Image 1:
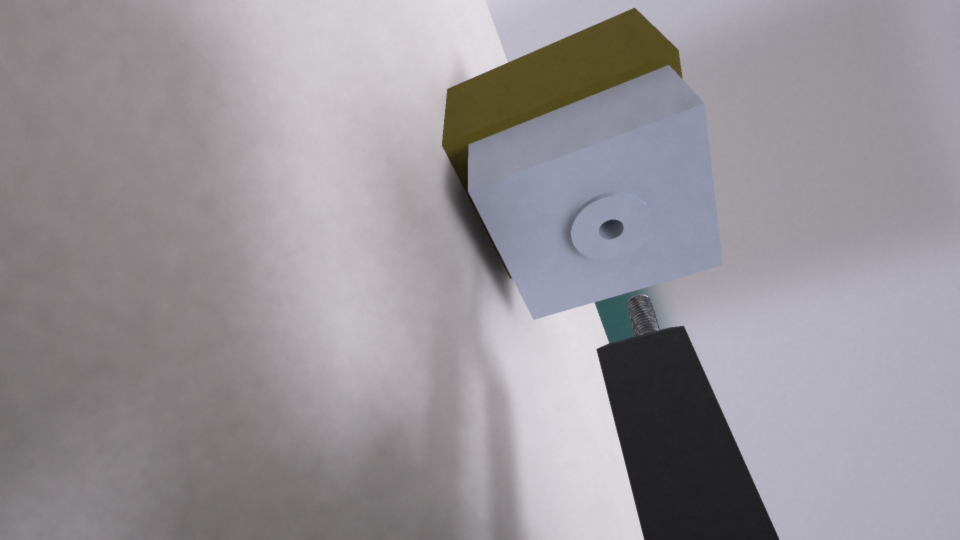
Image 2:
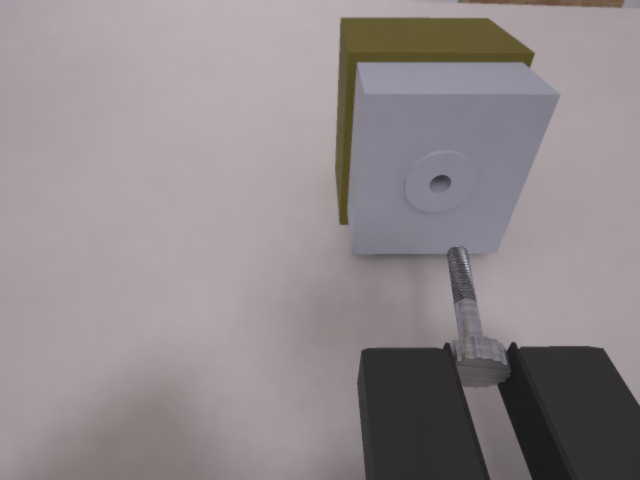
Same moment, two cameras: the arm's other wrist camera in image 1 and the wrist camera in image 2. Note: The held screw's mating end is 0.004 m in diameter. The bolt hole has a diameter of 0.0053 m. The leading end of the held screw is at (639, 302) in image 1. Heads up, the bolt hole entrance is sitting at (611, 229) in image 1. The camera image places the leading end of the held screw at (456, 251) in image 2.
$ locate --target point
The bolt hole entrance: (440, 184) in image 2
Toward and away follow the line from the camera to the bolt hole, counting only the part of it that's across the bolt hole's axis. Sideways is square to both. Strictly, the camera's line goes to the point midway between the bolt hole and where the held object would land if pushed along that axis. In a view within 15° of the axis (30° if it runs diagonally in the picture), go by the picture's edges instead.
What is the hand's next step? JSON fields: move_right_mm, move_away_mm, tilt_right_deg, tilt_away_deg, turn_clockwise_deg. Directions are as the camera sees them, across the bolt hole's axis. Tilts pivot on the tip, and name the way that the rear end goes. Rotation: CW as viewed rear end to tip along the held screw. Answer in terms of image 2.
{"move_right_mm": 2.2, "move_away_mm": 1.3, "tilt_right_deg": 8, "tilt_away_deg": 0, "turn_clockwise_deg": 0}
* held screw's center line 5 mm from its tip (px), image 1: (644, 322)
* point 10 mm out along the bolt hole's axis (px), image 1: (622, 259)
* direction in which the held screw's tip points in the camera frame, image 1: [0.10, -0.58, 0.81]
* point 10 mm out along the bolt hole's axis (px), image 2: (450, 208)
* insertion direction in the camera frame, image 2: [-0.01, -0.66, 0.75]
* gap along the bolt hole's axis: 24.2 mm
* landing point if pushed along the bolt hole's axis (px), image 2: (429, 184)
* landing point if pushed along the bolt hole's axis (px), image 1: (608, 220)
